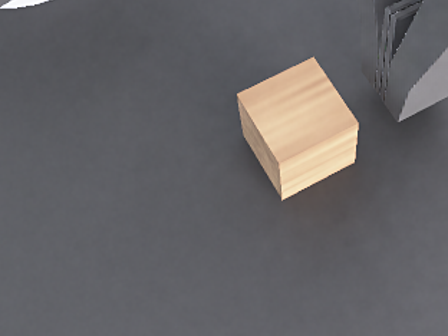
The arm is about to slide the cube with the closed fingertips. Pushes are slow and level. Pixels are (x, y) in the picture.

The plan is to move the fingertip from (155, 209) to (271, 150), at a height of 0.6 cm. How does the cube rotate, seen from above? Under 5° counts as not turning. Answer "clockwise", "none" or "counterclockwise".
none
